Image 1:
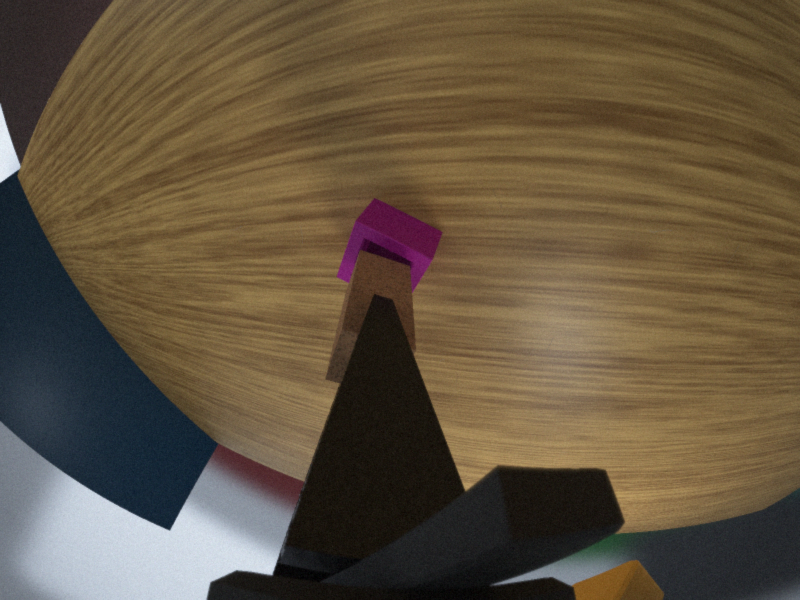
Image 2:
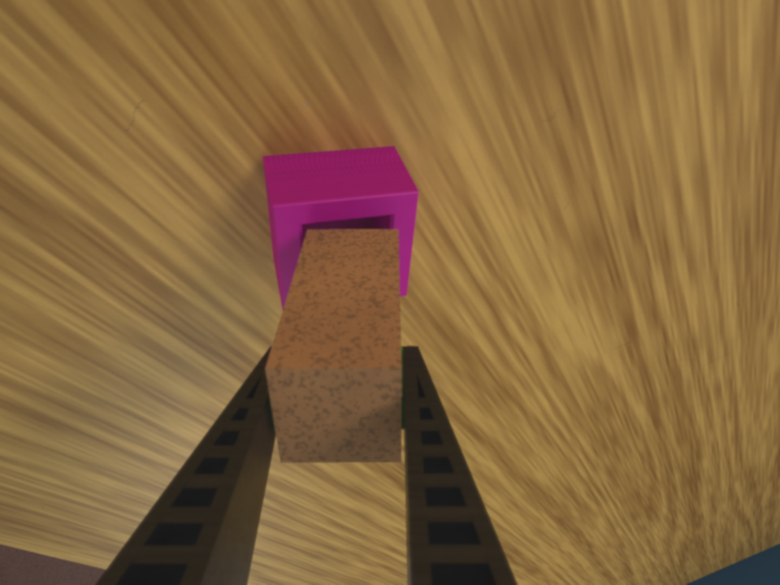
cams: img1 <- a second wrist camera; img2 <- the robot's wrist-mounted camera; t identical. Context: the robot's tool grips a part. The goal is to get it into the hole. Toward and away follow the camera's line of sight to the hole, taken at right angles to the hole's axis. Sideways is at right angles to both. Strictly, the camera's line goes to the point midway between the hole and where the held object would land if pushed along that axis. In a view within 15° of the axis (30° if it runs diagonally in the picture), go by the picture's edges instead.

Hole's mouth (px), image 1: (380, 269)
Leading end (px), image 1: (377, 279)
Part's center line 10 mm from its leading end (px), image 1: (375, 289)
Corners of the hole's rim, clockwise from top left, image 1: (364, 239), (412, 263), (394, 296), (351, 274)
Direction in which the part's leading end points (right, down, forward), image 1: [0.00, -0.53, 0.85]
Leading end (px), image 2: (354, 269)
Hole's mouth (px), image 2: (347, 256)
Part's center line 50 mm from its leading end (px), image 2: (341, 379)
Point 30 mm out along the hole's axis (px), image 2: (370, 326)
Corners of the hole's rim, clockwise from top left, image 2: (302, 226), (391, 216), (386, 282), (306, 293)
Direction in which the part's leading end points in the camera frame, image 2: [0.00, -0.53, 0.85]
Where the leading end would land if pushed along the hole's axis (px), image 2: (349, 253)
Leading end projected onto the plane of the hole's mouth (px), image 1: (381, 271)

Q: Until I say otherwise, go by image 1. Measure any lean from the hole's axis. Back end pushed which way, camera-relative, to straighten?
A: Away from the camera.

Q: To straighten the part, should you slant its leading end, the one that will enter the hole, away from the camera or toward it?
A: toward

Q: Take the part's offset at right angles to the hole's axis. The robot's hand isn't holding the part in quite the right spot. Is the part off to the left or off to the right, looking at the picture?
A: It's off to the right.

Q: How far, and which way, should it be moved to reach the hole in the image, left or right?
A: 1 mm left

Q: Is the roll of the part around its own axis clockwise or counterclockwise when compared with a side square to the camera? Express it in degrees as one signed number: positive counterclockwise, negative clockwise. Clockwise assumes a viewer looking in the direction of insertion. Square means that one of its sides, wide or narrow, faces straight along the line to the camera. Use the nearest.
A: -13.1

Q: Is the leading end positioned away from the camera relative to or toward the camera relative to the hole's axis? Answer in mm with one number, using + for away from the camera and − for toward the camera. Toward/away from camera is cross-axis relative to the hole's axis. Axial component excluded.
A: 1

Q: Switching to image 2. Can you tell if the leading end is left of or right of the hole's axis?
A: Right

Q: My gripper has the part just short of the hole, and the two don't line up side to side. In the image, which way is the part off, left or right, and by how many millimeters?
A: Right, 1 mm
